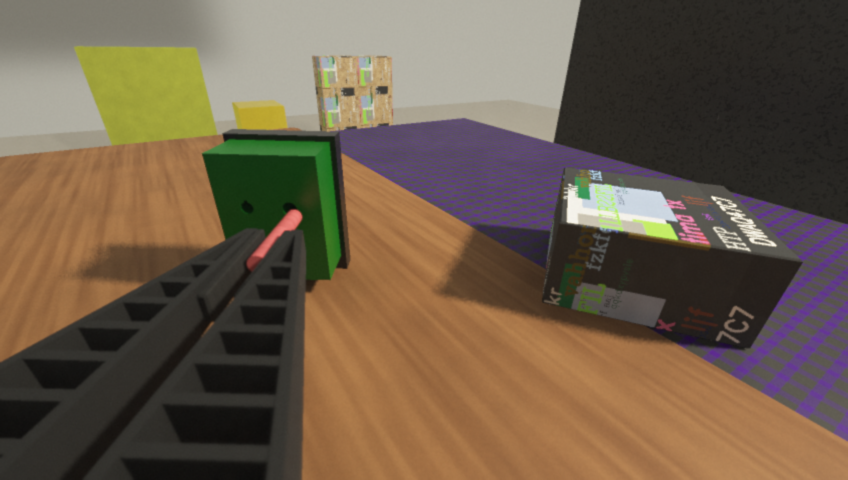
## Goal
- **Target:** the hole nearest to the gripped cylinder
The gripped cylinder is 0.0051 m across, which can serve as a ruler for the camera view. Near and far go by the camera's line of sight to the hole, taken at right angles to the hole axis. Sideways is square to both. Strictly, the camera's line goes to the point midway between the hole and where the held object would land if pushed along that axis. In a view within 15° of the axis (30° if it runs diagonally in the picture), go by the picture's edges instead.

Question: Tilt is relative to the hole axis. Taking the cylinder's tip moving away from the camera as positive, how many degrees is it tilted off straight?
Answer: 7.5°
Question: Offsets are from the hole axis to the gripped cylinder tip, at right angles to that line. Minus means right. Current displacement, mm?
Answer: -2.8 mm
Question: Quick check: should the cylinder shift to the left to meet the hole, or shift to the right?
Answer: It should shift to the left.
